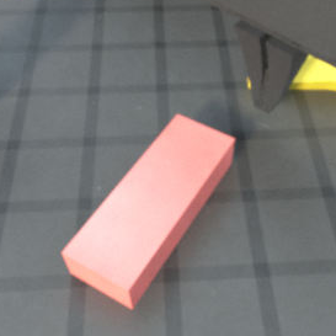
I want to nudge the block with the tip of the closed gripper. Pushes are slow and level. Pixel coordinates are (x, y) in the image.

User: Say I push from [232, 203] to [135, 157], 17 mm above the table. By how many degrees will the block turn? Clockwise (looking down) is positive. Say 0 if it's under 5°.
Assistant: -46
